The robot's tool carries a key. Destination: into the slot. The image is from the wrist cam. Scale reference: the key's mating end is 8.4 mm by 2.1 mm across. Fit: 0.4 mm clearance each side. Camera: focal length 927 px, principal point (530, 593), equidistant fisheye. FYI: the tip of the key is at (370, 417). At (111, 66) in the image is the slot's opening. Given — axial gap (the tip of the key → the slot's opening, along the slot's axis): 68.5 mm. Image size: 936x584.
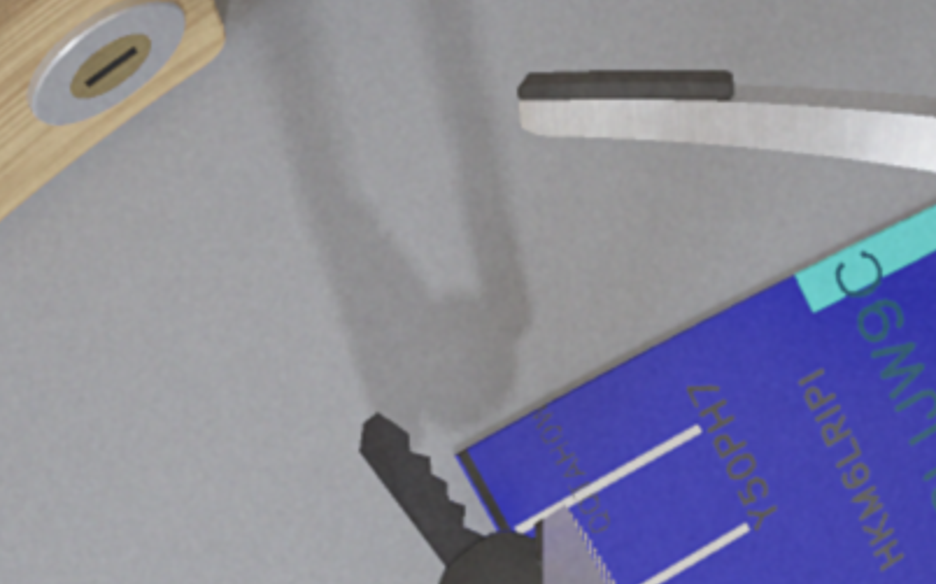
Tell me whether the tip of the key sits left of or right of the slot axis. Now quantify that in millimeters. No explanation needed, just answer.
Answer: right, 1 mm

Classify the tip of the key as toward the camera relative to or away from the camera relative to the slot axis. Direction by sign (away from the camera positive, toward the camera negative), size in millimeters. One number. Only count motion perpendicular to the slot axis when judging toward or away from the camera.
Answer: -1
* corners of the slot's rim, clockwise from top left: (83, 81), (134, 45), (138, 52), (88, 88)
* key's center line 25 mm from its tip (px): (473, 555)
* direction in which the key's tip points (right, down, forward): [-0.58, -0.78, -0.24]
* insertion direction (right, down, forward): [-0.57, -0.79, -0.24]
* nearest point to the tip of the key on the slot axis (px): (365, 420)
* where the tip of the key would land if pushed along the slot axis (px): (113, 60)
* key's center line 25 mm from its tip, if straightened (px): (472, 557)
